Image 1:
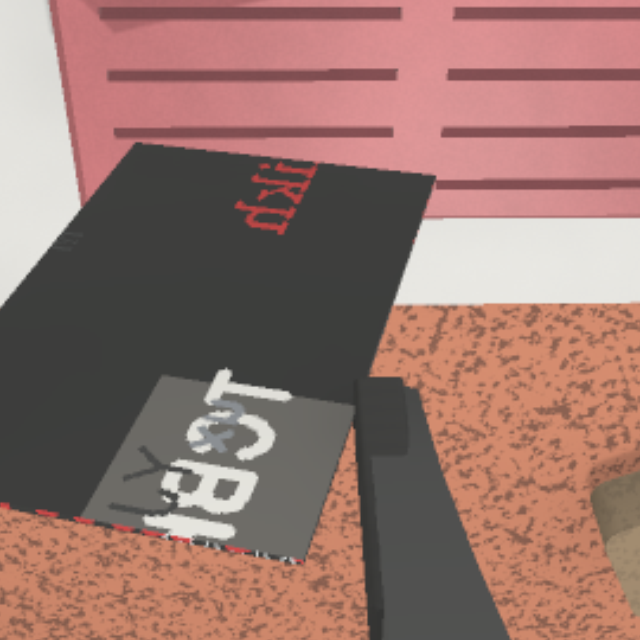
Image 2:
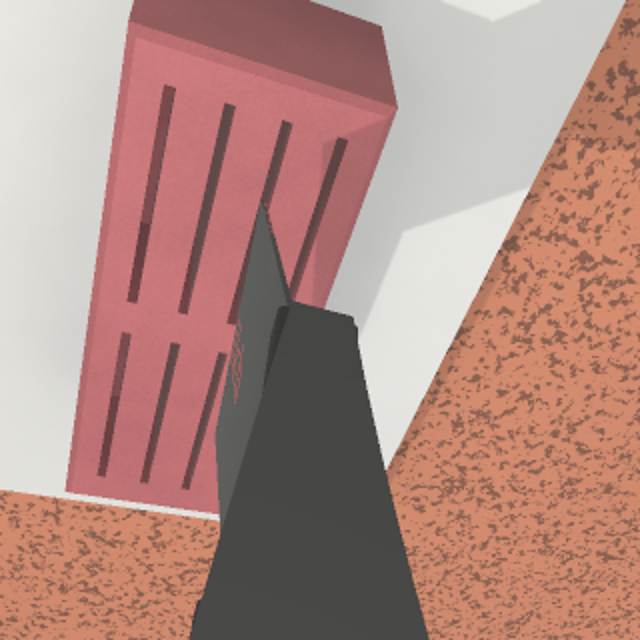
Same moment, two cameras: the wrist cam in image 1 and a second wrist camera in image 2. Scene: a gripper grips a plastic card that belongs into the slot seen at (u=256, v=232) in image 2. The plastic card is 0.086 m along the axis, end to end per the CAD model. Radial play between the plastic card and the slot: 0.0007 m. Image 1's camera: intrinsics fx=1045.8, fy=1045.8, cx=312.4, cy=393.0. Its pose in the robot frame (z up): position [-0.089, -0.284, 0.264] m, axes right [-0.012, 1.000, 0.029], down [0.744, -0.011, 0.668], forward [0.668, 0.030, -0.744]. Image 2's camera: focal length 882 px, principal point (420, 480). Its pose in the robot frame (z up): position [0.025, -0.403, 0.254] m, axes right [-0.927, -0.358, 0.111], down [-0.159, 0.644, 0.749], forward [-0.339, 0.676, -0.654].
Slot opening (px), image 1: (252, 75)
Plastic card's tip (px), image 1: (281, 159)
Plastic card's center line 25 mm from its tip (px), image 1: (237, 236)
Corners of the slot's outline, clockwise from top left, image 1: (106, 69), (397, 69), (396, 81), (107, 81)
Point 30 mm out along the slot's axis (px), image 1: (250, 153)
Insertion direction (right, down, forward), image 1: [-0.03, -0.67, 0.74]
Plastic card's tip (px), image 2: (238, 325)
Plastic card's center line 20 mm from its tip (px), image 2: (243, 365)
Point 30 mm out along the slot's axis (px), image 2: (255, 314)
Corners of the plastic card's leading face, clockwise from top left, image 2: (259, 206), (264, 207), (219, 429), (215, 428)
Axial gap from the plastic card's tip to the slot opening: 28.0 mm
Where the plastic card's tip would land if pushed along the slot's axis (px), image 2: (241, 249)
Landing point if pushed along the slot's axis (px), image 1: (280, 87)
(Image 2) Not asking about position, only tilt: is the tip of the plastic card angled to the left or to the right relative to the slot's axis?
Left
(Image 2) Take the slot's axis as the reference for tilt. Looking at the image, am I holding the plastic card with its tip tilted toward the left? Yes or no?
Yes
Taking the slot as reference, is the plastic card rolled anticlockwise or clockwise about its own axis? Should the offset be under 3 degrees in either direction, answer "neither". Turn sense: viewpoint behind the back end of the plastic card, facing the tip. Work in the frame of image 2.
neither
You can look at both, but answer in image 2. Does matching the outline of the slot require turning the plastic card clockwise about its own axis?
Yes
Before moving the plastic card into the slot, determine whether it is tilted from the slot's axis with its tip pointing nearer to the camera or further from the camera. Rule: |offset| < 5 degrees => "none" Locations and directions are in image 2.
Further
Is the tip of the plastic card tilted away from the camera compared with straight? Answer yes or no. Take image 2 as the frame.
yes
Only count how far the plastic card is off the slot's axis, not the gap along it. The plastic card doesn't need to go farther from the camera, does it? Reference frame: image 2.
No, it doesn't.
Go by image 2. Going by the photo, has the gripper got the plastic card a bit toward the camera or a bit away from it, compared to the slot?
A bit away from the camera, 4.8 mm.
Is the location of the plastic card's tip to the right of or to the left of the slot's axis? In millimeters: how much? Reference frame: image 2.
3.4 mm left
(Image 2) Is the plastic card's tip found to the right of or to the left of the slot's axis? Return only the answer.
Left
